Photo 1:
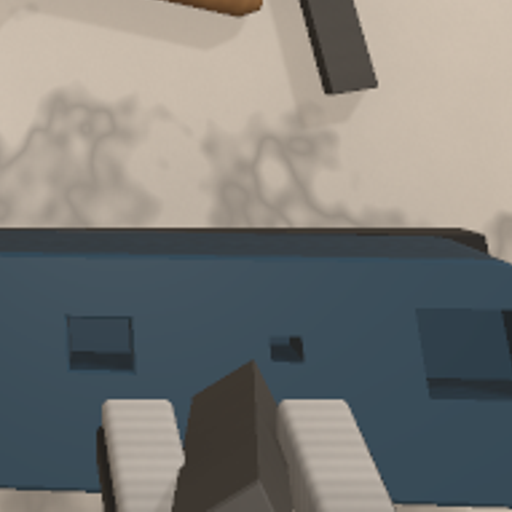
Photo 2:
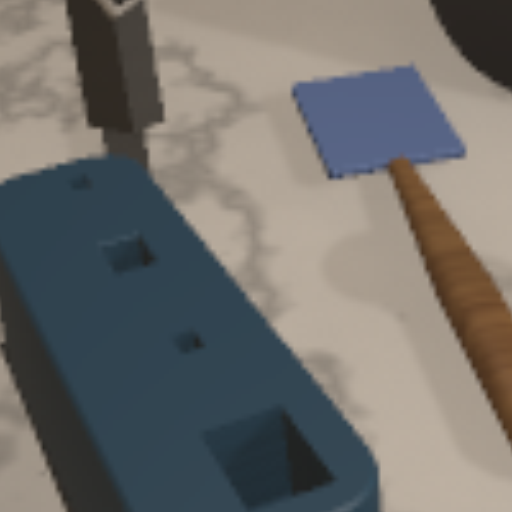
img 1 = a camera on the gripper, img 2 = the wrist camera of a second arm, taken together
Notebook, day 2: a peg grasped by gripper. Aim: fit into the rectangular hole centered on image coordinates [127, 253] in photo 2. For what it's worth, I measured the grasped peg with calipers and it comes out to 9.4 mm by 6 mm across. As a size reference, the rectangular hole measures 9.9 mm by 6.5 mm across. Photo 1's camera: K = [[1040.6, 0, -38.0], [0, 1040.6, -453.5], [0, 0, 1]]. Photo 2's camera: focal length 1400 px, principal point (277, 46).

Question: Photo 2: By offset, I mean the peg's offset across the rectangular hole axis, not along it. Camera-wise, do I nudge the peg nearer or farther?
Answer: farther

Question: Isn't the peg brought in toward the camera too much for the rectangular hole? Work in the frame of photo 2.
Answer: Yes

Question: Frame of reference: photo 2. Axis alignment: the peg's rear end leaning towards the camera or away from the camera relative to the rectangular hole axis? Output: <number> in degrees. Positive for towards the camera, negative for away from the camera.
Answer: -7

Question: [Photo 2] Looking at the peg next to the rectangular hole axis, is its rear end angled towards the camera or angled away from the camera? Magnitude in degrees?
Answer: away, 7°

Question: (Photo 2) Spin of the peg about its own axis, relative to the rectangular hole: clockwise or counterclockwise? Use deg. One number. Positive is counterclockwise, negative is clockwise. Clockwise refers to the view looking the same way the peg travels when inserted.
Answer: 27

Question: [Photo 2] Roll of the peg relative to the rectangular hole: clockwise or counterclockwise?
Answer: counterclockwise

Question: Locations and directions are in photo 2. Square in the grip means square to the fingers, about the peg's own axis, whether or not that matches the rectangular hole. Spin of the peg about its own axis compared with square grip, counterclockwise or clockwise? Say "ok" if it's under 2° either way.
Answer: counterclockwise
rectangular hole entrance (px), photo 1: (99, 344)
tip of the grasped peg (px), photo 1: (236, 403)
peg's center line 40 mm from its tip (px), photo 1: (233, 497)
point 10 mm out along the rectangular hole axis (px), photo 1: (100, 358)
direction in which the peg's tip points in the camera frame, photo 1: [0.23, 0.47, 0.85]
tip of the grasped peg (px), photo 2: (126, 124)
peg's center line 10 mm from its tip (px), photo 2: (114, 55)
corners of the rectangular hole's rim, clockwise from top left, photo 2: (98, 245), (137, 234), (157, 261), (116, 273)
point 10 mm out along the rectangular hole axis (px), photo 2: (117, 196)
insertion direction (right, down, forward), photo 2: [0.11, 0.92, 0.37]
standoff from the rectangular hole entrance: 29 mm
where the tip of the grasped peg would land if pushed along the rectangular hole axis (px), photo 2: (156, 306)
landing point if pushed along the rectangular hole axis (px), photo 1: (213, 355)
